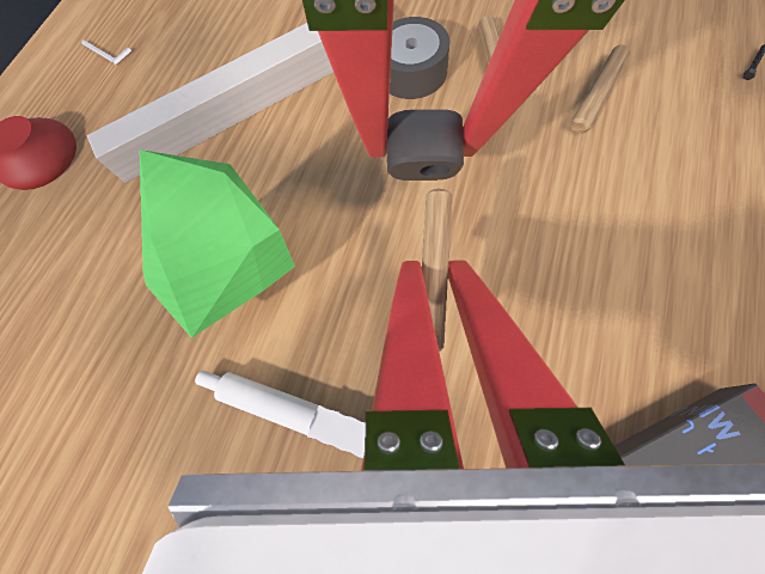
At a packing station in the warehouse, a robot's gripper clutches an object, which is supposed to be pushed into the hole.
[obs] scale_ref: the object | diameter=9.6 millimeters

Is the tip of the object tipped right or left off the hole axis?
Right
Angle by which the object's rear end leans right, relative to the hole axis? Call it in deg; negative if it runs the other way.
-5
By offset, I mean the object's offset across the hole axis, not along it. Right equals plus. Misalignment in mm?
1 mm
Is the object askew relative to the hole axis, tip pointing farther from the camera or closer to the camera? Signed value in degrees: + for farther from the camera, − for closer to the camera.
2
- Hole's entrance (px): (434, 170)
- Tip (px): (439, 191)
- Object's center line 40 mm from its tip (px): (433, 301)
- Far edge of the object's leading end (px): (439, 195)
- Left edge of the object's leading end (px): (430, 191)
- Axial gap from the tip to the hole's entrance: 8 mm
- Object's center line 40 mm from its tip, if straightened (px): (442, 301)
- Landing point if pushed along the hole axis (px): (438, 170)
